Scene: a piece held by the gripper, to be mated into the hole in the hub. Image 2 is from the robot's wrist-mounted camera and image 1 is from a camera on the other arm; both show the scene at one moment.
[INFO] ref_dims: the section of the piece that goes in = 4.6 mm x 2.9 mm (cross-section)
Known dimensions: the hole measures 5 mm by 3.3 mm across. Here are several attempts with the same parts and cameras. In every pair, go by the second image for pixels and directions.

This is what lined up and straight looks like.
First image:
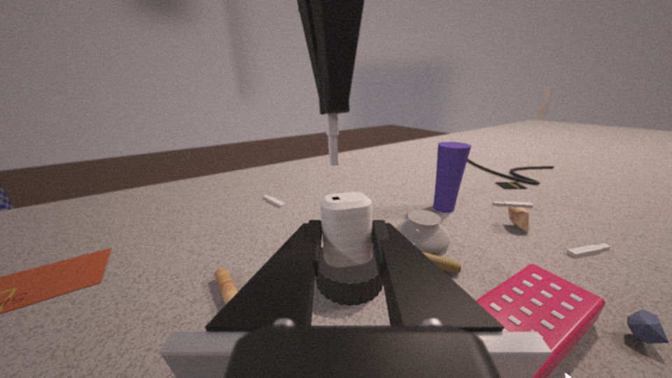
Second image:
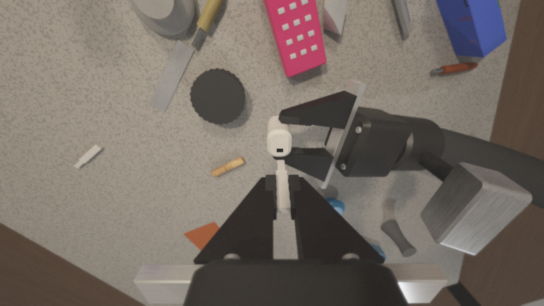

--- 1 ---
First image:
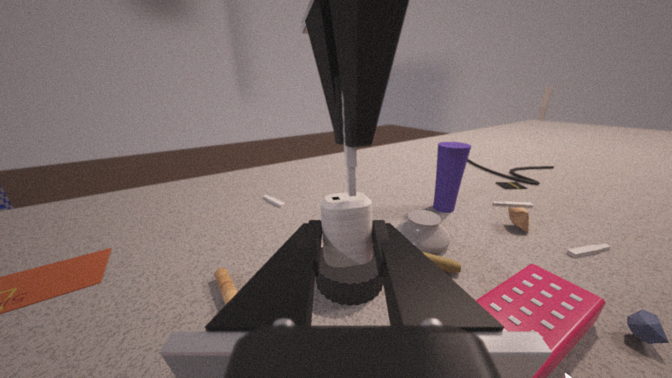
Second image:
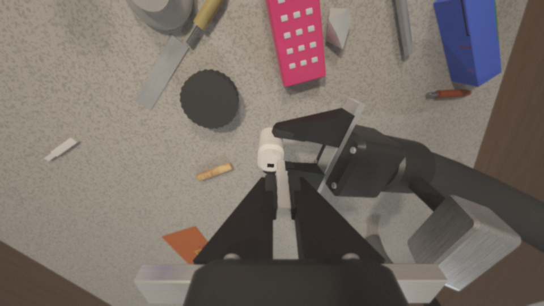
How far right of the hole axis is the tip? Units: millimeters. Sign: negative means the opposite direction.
7.0
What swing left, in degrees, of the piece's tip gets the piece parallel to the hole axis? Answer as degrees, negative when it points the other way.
0
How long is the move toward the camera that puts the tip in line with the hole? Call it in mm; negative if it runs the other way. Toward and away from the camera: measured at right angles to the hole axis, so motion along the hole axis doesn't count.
-4.9
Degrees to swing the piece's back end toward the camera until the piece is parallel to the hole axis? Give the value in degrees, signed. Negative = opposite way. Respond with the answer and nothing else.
0

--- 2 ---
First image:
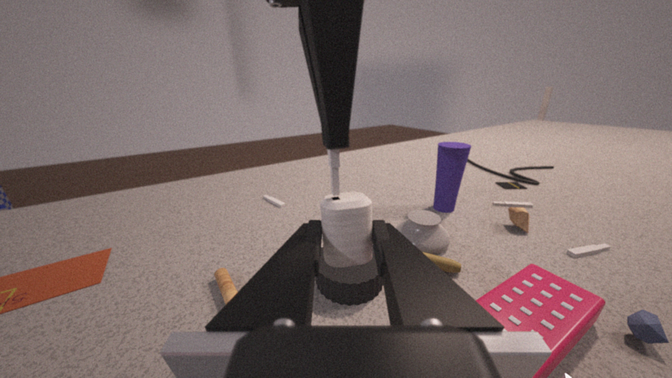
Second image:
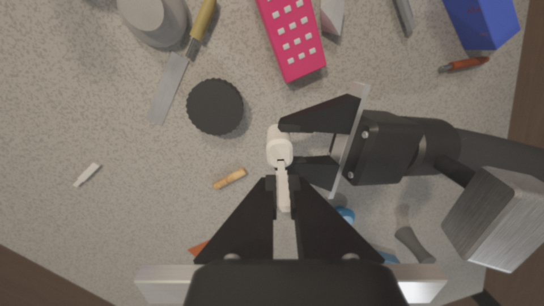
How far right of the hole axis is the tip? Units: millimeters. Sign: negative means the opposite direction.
0.0
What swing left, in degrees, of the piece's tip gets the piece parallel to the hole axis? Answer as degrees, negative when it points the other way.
0
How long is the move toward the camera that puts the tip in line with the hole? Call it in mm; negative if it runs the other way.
0.0
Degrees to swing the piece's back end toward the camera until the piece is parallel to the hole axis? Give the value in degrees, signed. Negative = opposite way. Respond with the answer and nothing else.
0

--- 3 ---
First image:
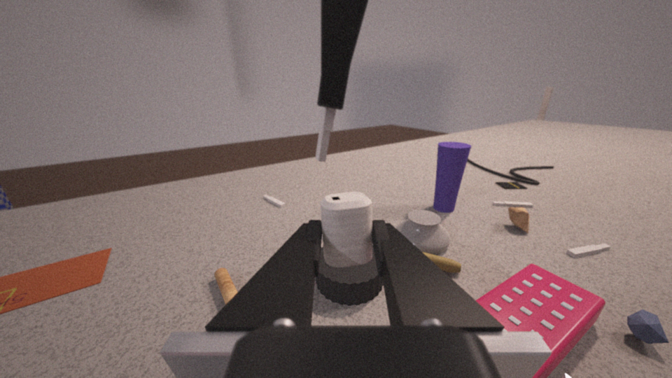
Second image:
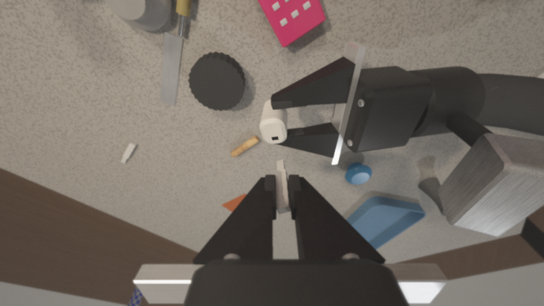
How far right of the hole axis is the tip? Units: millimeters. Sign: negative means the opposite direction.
5.4
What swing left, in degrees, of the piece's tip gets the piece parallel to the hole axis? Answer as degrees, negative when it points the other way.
-4
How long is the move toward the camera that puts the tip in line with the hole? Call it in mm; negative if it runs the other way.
4.9
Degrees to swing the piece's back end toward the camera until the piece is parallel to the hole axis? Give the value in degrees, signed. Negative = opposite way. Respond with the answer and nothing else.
-13

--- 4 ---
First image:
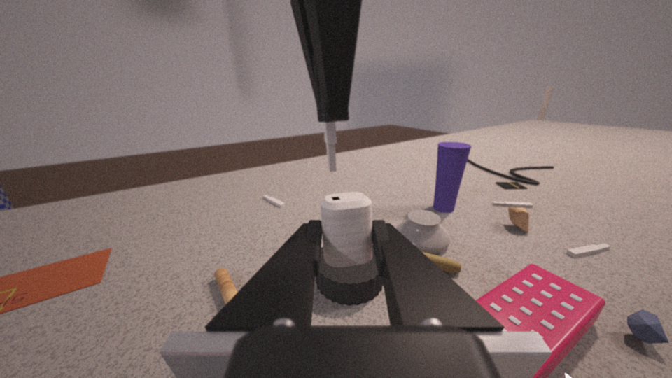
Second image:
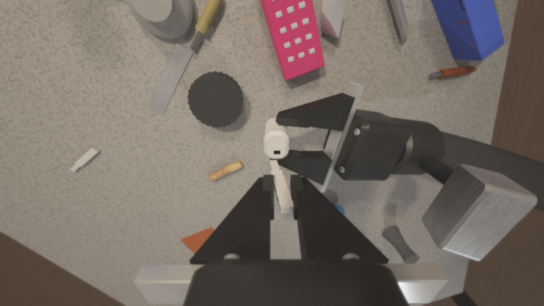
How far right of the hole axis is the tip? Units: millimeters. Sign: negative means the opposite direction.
-2.9
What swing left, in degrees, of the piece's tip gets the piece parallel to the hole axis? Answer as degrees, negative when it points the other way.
-9
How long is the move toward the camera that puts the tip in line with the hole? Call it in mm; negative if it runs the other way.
0.3
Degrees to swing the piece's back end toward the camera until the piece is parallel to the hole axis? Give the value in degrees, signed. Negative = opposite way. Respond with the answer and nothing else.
2

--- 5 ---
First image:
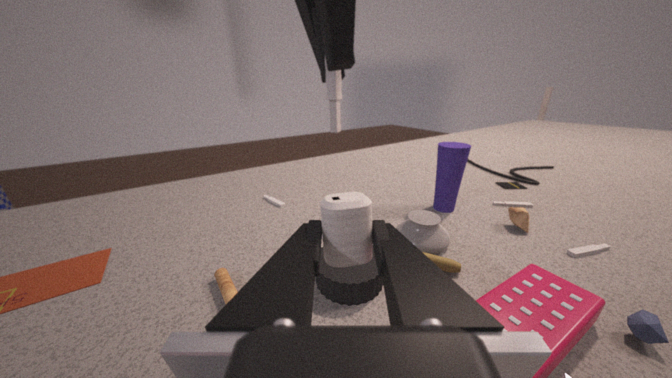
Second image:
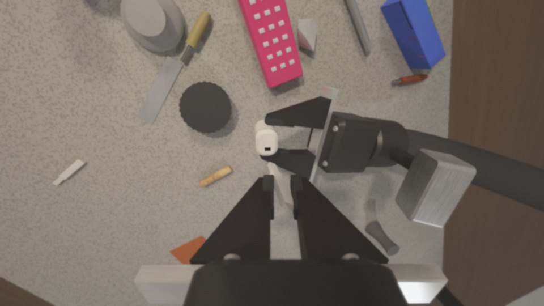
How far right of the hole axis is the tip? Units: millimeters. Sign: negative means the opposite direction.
0.5
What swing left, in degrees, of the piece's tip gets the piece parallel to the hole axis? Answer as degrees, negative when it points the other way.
-6
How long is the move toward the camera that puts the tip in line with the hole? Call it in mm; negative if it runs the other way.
-1.4
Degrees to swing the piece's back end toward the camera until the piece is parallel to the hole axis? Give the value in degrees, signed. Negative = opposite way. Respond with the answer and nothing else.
1
